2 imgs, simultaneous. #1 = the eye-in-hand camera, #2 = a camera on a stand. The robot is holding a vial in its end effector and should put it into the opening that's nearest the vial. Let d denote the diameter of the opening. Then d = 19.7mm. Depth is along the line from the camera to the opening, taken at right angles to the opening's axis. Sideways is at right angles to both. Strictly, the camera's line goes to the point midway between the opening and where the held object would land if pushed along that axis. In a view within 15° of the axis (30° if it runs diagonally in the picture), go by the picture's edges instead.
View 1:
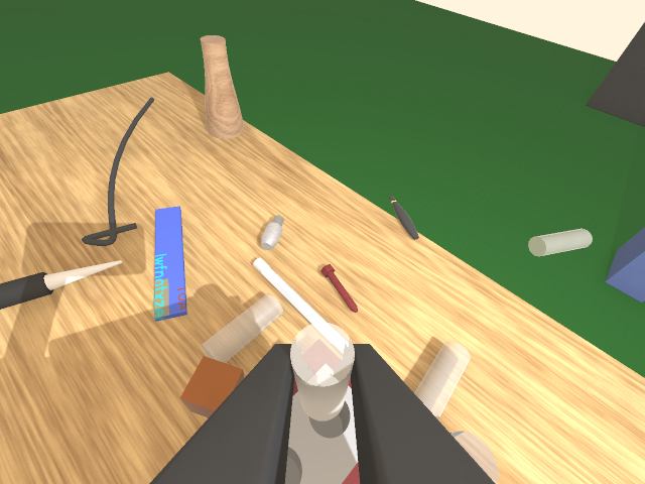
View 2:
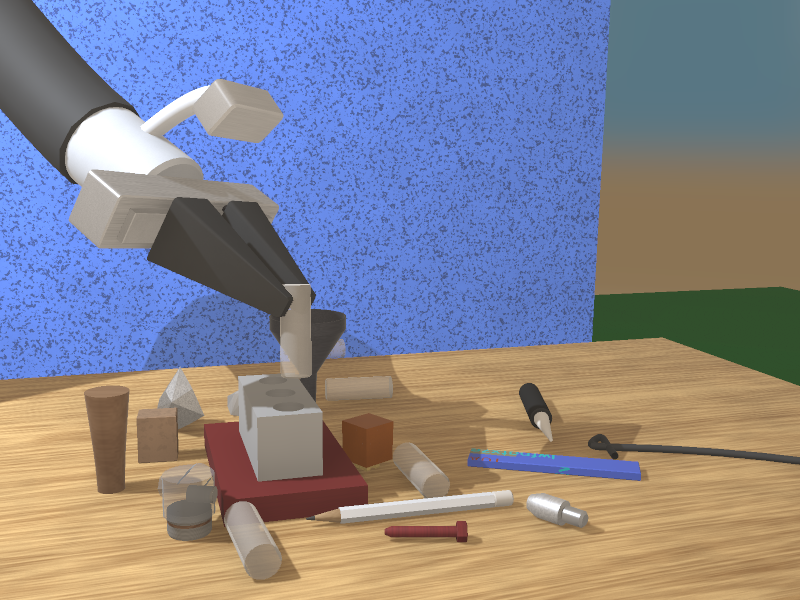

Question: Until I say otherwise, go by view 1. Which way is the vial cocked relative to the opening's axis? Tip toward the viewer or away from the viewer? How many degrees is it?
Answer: away, 6°

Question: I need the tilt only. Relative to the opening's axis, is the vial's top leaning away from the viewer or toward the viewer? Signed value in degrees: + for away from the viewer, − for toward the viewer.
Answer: -6

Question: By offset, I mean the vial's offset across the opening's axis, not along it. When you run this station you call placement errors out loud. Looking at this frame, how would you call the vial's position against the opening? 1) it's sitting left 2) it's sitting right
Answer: 1

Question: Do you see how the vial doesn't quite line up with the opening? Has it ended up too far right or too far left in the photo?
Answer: It's ended up too far left.

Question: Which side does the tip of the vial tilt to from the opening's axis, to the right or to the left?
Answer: right

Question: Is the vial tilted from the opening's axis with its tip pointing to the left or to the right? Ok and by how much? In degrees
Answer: right, 3°

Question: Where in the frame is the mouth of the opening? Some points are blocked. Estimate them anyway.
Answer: (329, 414)

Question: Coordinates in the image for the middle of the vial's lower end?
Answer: (322, 396)

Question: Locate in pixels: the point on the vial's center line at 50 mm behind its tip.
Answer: (322, 360)

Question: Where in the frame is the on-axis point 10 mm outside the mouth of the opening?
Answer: (331, 408)

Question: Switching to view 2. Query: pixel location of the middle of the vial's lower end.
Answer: (296, 376)

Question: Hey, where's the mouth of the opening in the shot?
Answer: (288, 406)

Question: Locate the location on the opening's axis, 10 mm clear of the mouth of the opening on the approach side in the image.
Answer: (288, 391)

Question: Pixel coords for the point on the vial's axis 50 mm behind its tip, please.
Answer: (295, 296)

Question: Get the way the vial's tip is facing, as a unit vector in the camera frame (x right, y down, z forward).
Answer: [0.00, 1.00, 0.06]

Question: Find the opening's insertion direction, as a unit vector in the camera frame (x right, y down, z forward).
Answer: [-0.01, 0.98, 0.17]

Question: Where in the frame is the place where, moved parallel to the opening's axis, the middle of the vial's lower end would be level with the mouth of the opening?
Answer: (296, 405)

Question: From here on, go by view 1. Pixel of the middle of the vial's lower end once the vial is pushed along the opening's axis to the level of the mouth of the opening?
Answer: (319, 408)
